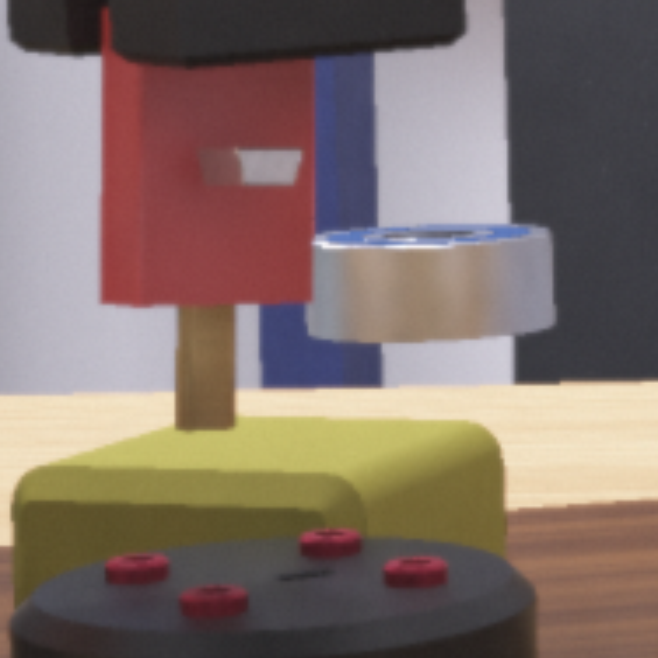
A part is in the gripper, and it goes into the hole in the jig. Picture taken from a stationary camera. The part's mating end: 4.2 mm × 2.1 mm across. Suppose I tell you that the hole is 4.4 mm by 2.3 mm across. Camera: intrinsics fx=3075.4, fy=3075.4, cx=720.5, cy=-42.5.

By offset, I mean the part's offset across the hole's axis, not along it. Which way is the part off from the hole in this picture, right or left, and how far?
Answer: Left, 6 mm
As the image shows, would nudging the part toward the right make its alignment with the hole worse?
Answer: No
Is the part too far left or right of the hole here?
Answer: left
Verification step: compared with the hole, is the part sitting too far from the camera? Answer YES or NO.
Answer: NO
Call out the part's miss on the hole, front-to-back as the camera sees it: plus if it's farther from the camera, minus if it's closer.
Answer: -3 mm
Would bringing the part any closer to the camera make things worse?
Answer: Yes
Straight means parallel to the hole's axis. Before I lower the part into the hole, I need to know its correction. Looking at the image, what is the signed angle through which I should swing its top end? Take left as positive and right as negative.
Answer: 2°
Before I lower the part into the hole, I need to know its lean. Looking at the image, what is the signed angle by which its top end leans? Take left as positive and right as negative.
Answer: -2°
